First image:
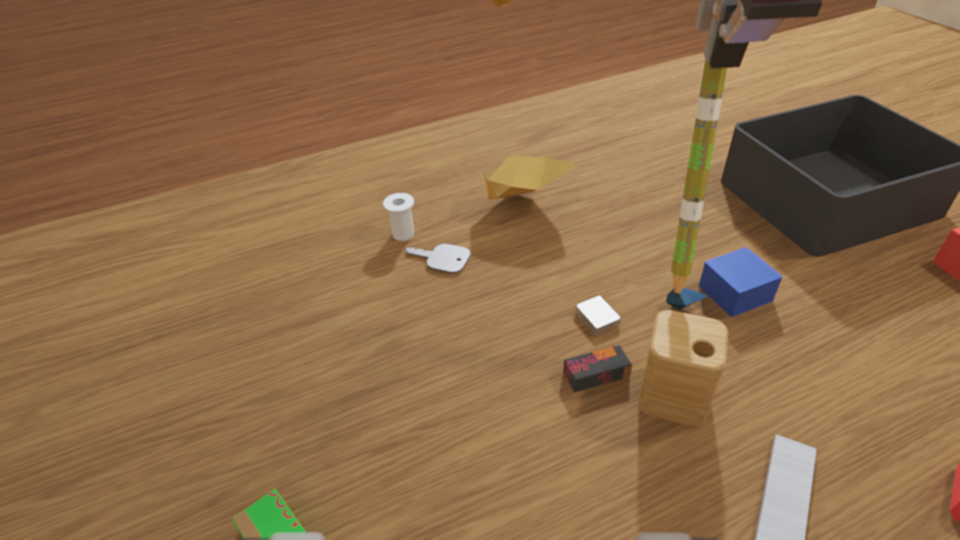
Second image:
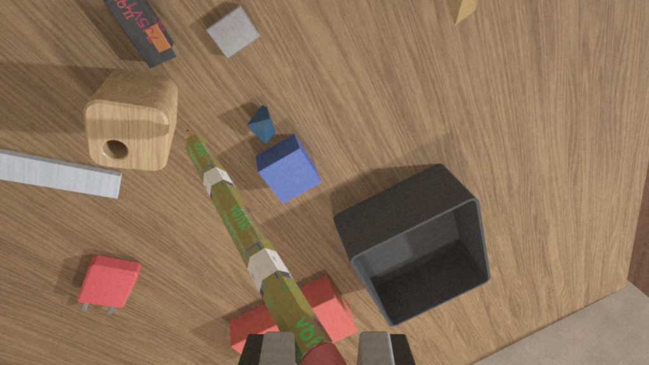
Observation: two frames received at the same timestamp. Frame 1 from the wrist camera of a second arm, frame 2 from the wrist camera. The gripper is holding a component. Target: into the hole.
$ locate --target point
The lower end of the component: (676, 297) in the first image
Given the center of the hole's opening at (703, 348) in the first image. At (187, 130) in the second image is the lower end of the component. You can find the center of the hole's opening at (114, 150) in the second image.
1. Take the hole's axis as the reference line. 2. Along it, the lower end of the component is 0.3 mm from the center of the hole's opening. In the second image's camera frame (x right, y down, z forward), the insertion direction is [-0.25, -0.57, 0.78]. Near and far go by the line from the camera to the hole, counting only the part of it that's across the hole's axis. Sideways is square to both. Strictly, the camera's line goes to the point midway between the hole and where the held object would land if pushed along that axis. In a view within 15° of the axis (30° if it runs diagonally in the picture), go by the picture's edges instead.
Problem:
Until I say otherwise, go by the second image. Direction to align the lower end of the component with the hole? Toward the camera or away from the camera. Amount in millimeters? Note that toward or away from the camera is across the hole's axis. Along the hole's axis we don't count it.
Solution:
24.2 mm away
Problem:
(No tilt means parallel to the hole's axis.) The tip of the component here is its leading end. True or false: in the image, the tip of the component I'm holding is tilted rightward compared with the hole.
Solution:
False
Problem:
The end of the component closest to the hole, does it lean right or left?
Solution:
It leans left.
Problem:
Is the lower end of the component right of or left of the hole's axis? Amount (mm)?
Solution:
27.6 mm right
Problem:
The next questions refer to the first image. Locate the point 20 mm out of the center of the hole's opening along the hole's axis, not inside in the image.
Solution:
(712, 321)
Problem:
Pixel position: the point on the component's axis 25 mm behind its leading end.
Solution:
(683, 256)
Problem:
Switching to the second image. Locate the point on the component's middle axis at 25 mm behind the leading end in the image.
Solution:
(200, 153)
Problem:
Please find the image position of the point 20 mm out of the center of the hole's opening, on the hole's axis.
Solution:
(104, 171)
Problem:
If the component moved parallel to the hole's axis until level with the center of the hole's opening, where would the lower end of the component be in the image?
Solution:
(187, 130)
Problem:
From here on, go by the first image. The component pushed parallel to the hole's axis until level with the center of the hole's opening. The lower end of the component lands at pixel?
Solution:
(676, 298)
